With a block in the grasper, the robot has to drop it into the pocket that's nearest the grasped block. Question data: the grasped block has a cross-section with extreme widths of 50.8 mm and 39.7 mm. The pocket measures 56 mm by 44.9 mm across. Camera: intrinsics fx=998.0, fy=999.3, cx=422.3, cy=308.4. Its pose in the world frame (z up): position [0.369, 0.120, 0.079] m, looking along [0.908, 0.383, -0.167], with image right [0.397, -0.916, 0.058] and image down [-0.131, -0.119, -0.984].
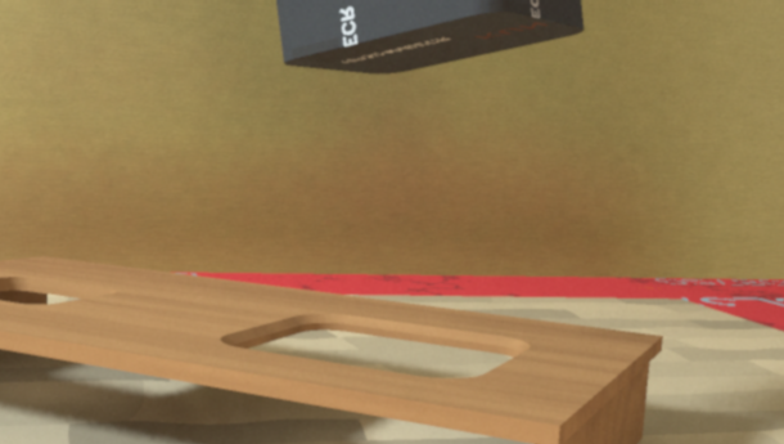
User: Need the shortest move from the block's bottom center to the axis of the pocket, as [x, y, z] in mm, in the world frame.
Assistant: [8.7, 12.8, 0.0]

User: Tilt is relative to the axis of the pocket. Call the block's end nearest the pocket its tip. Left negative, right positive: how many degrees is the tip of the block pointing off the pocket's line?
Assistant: 10°

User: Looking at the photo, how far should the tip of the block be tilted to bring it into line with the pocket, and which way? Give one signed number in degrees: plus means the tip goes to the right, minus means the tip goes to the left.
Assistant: -10°

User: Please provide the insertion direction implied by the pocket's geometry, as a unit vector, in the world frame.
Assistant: [0.00, 0.00, -1.00]

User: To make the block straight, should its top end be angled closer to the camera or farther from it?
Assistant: It should be angled closer to the camera.

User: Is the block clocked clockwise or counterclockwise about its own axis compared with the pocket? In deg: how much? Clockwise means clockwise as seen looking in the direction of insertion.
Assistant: Clockwise, 10 deg

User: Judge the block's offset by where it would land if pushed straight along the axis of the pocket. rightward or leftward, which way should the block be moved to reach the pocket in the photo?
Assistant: leftward

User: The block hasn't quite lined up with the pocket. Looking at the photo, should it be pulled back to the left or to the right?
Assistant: It should be pulled back to the left.

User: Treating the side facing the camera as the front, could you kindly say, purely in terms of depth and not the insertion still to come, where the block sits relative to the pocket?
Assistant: In front of it

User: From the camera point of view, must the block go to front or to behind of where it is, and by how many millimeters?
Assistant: To behind, 13.2 mm
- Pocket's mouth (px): (379, 341)
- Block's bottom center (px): (434, 47)
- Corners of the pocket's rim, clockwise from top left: (214, 341), (318, 312), (530, 342), (460, 380)
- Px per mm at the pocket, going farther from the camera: 0.9
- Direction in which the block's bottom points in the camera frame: [0.11, 0.99, 0.09]
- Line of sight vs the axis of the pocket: 78 deg
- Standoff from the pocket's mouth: 62.6 mm
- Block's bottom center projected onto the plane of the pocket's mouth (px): (416, 356)
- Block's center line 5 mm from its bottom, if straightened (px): (436, 21)
